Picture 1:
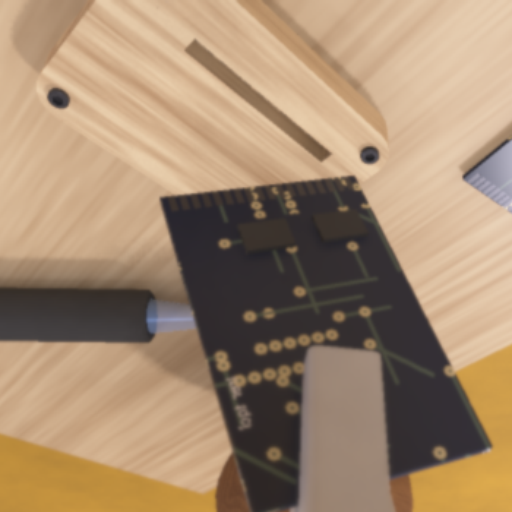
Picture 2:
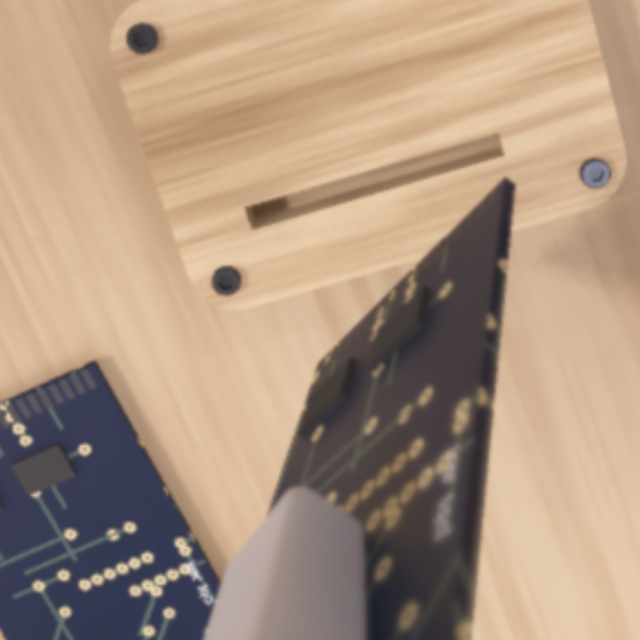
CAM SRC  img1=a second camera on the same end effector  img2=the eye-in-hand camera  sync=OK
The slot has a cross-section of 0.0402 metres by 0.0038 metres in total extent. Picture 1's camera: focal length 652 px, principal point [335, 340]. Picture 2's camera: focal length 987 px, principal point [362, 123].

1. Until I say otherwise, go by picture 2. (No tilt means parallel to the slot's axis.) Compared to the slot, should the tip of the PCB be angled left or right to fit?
Left.
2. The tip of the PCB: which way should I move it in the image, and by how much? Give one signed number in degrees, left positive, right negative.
14°
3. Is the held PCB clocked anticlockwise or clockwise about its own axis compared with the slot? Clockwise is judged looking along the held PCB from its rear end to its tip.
Anticlockwise
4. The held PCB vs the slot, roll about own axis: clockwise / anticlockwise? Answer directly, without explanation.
Anticlockwise
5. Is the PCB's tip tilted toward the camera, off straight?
Yes.
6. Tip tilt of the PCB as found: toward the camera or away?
As found, the tip is tilted 14° toward the camera.
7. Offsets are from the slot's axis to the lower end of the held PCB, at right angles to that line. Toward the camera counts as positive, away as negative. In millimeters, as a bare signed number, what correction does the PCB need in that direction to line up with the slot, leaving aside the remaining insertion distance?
4.4
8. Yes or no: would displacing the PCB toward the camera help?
Yes
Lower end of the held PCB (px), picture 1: [261, 187]
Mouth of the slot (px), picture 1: [263, 106]
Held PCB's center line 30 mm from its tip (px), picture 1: [312, 313]
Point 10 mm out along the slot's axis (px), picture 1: [260, 135]
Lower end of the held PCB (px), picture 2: [409, 279]
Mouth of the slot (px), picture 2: [374, 181]
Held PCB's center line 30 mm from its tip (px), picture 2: [364, 467]
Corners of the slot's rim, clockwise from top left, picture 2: [243, 207], [498, 132], [505, 155], [251, 230]
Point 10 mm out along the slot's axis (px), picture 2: [376, 199]
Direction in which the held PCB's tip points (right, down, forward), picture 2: [0.19, -0.46, 0.87]
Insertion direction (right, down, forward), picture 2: [-0.02, -0.20, 0.98]
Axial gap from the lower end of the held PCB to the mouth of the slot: 31.4 mm
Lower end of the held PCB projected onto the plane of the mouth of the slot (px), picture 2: [396, 206]
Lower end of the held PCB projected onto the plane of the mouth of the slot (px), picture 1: [270, 87]
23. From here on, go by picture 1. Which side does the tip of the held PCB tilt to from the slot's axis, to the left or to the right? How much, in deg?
Left, 20 deg
